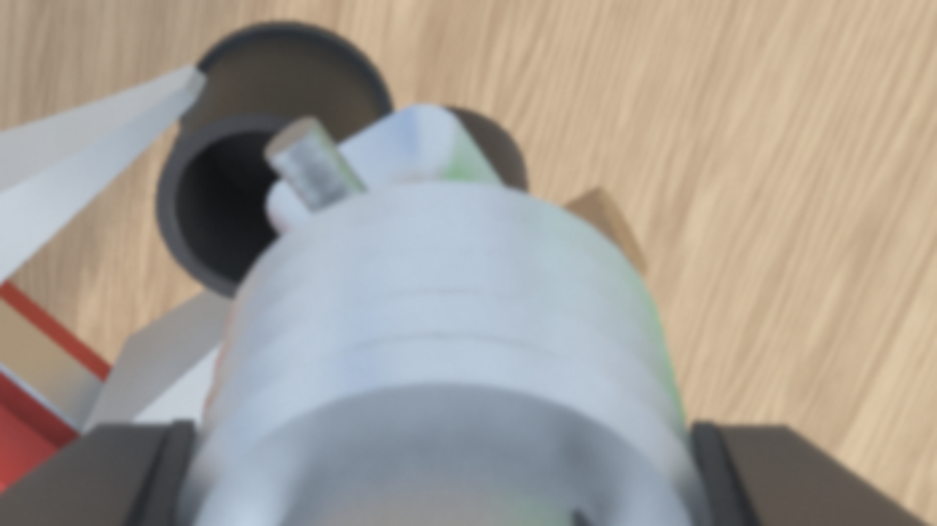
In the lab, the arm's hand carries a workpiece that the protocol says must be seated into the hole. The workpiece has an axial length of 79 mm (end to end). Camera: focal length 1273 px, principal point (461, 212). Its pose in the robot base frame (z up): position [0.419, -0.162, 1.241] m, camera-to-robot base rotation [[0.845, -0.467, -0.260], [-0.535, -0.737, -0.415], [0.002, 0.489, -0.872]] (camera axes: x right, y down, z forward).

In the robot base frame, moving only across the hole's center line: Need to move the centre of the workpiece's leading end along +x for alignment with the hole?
no
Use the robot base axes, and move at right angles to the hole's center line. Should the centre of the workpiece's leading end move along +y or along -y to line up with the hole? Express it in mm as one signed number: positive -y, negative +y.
-7
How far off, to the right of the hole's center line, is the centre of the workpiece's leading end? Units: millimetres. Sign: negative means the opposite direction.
+20
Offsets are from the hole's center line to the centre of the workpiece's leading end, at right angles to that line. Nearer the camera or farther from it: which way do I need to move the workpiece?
Farther from it.
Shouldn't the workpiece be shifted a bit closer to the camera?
No
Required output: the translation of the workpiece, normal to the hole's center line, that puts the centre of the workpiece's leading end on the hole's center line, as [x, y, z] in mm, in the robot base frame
[-20.0, 7.1, 0.2]
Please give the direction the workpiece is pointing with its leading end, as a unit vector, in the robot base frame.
[-0.01, 0.00, -1.00]
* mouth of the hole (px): (265, 214)
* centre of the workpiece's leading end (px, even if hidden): (445, 178)
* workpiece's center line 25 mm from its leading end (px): (444, 298)
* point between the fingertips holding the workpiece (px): (443, 459)
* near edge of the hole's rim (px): (273, 133)
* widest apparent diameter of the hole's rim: 183 px
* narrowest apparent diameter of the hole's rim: 156 px
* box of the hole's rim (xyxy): [173, 132, 355, 290]
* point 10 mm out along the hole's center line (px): (253, 259)
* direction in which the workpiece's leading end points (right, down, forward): [-0.01, -0.48, 0.87]
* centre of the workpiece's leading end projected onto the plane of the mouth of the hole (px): (445, 177)
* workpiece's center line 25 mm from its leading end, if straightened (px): (444, 298)
